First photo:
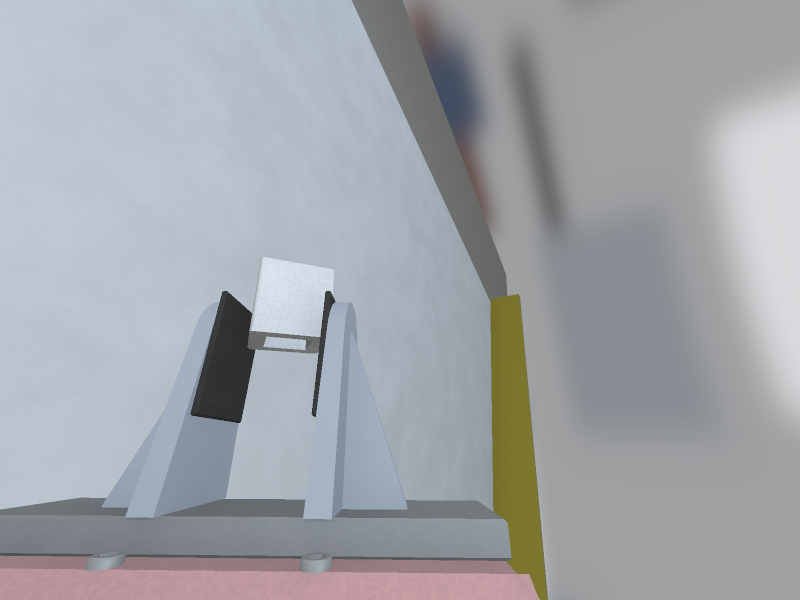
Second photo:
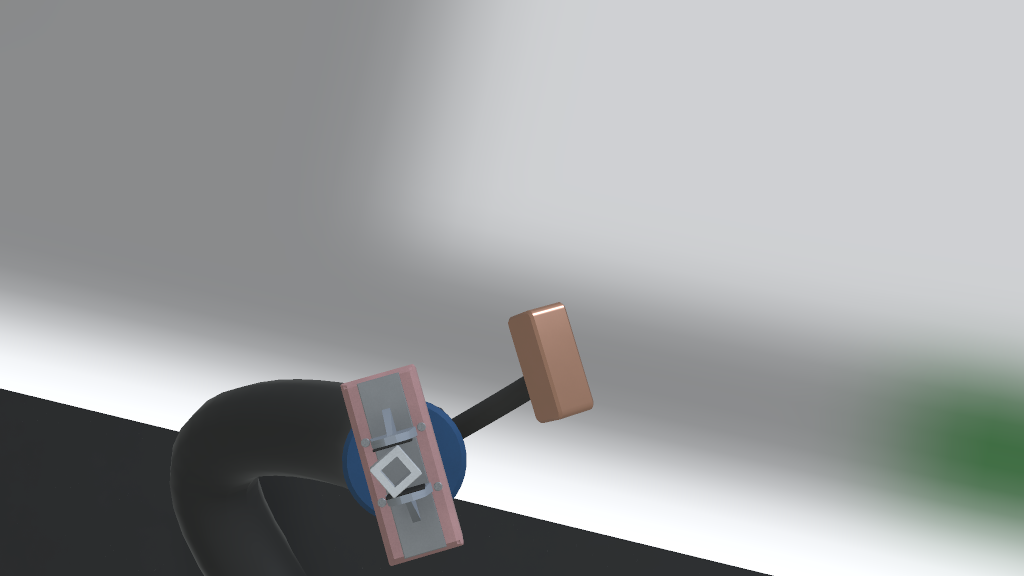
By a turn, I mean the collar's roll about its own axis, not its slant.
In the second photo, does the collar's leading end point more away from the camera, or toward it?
Toward
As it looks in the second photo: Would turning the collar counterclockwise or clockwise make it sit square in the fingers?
Clockwise
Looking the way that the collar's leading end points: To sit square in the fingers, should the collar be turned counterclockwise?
Yes
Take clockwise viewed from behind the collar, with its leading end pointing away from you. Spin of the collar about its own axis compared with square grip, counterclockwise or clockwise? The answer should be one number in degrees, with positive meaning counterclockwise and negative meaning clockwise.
-25.7
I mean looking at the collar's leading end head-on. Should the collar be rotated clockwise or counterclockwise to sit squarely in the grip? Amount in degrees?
Clockwise, 25.7°
